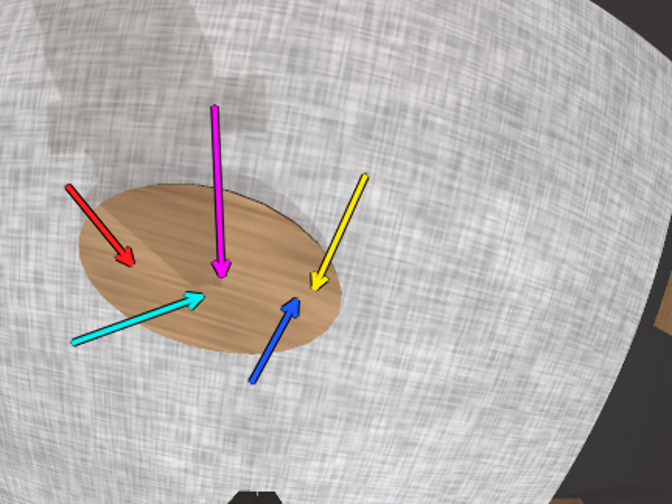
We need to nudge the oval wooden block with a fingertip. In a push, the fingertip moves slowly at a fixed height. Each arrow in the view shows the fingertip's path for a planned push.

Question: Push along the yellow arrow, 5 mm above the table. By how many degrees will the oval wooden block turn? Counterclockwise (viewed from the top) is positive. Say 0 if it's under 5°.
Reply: -20

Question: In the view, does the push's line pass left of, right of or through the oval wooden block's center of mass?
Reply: Right of it

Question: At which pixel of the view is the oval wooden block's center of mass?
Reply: (206, 268)

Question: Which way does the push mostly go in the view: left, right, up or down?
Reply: down

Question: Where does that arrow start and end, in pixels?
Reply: From (365, 176) to (314, 287)
